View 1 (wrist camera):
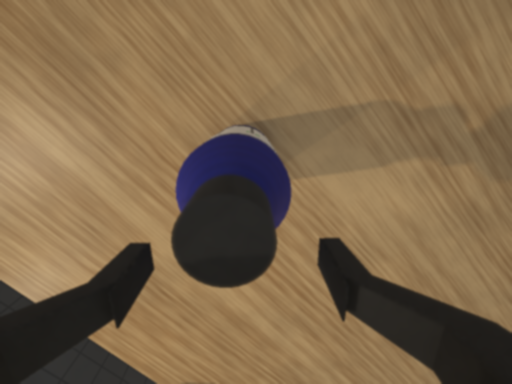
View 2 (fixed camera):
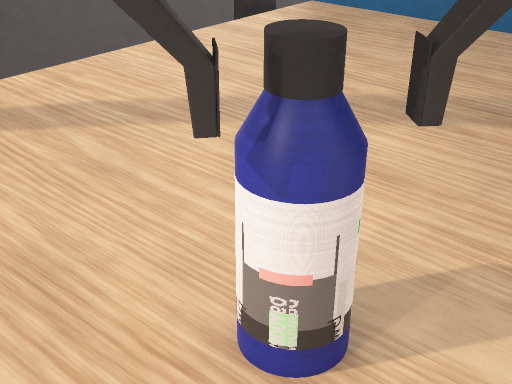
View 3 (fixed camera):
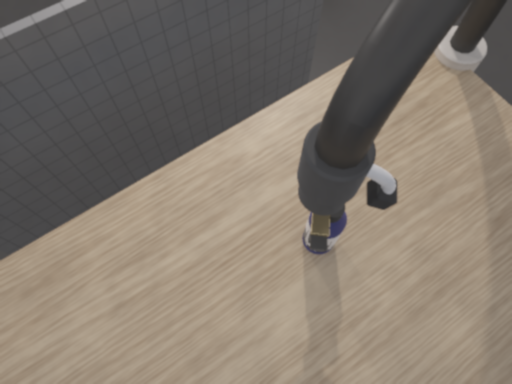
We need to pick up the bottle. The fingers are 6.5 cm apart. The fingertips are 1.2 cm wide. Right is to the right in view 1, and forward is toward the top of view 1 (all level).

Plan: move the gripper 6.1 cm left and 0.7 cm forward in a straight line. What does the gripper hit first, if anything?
The bottle
